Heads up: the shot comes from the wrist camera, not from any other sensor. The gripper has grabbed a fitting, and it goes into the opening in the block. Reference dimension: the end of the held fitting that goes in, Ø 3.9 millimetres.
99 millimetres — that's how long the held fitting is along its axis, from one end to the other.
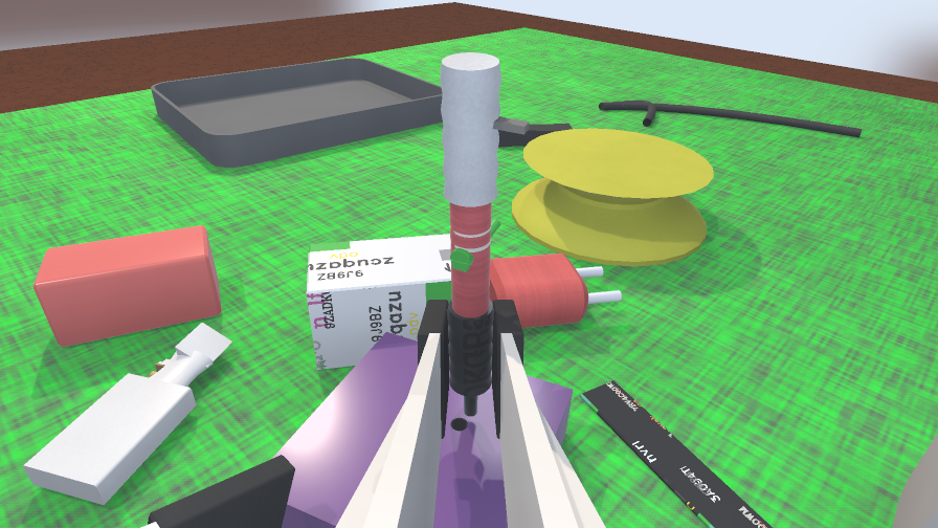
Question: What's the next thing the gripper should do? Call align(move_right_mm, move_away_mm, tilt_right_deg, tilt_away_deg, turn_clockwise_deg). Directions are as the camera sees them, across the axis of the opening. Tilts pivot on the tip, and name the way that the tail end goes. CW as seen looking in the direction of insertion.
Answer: align(-3.1, -2.3, 2, 5, 0)
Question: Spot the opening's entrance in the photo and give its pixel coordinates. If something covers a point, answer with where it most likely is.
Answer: (459, 424)
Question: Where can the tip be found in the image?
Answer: (470, 411)
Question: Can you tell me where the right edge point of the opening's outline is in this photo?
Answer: (467, 424)
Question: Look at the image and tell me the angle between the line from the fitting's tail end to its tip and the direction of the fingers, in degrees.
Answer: 64.3 degrees
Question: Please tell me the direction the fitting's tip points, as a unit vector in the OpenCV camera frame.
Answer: [0.00, 0.81, 0.59]
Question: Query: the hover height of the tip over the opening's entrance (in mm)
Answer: 3 mm
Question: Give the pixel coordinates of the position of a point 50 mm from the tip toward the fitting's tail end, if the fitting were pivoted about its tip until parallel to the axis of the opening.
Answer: (476, 261)
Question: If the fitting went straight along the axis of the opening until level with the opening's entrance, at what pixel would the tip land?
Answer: (470, 418)
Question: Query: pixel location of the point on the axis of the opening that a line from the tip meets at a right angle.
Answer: (459, 417)
